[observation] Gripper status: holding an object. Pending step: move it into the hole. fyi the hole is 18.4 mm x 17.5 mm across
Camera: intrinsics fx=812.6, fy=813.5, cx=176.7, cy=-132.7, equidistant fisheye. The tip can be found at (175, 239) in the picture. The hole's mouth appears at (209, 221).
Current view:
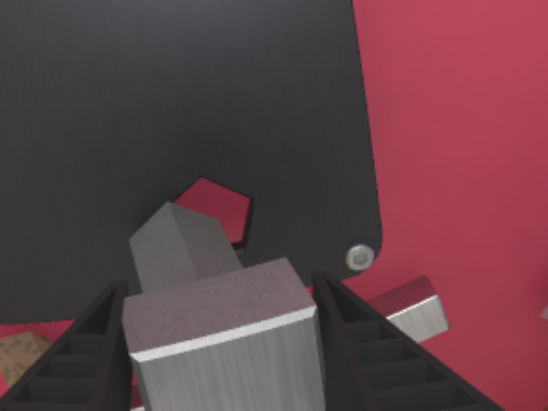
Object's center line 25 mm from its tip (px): (200, 304)
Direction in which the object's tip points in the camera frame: [-0.18, -0.04, 0.98]
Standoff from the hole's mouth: 1.5 mm
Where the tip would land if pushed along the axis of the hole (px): (175, 236)
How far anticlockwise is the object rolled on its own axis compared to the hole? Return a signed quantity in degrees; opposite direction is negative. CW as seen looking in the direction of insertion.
1
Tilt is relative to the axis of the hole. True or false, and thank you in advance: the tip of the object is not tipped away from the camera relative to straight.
True
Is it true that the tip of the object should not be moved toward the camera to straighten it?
Yes
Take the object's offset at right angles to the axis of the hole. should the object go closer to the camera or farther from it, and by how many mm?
closer to the camera, 3.3 mm
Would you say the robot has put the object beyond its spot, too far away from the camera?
Yes
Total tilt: 11 deg
